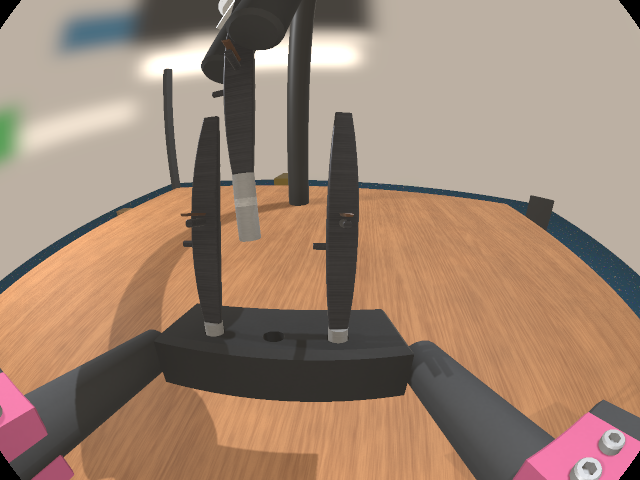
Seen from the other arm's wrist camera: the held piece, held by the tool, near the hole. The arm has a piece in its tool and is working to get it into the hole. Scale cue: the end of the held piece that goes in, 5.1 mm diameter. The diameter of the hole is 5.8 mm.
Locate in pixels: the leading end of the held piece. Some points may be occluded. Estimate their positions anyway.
x=250, y=239
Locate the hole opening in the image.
x=273, y=336
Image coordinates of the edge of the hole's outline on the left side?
x=262, y=337
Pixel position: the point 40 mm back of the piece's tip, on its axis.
x=239, y=73
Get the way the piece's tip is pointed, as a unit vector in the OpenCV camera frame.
[0.08, 0.97, 0.21]
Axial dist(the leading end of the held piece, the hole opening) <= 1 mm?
No
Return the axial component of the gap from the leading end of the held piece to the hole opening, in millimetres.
25.3 mm
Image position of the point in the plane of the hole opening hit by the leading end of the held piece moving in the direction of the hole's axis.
x=255, y=338
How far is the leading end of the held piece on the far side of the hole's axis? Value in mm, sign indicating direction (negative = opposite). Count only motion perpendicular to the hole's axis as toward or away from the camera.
-0.6
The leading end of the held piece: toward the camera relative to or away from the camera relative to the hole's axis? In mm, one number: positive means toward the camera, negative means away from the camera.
0.6
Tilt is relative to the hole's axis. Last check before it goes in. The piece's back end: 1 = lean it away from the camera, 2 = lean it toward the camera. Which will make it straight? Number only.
1
